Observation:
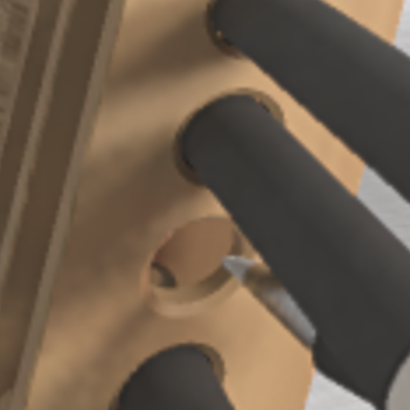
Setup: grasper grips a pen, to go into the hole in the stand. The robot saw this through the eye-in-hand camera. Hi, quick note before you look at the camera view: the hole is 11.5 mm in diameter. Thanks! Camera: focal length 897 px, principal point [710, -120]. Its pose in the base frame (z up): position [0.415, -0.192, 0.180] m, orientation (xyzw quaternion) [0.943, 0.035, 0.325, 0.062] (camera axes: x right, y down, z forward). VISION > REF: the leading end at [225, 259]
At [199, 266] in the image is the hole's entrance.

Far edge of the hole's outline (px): [219, 295]
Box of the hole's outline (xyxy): [150, 224, 245, 308]
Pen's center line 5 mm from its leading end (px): [248, 272]
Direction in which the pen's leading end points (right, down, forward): [-0.86, -0.11, 0.49]
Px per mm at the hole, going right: 9.2
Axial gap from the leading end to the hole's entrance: 4.8 mm
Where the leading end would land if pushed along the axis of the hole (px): [214, 243]
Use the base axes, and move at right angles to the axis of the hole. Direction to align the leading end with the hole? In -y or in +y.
-y
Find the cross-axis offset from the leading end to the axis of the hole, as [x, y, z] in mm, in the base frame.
[-1.6, -2.8, 0.1]
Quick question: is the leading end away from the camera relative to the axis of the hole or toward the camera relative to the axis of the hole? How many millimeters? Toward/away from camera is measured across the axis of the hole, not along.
1.7 mm toward
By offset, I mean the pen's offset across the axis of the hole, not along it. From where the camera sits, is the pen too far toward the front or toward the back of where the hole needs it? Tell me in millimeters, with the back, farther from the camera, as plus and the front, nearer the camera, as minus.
-1.7 mm
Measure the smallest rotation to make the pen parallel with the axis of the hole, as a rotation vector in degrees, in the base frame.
[2, -15, -1]
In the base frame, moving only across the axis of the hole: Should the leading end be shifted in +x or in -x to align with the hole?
-x
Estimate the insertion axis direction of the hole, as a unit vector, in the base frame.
[-0.12, 0.02, -0.99]
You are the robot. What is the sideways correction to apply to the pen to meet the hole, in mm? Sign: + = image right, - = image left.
-2.7 mm
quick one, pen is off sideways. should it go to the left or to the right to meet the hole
to the left
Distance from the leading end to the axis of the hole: 3.2 mm
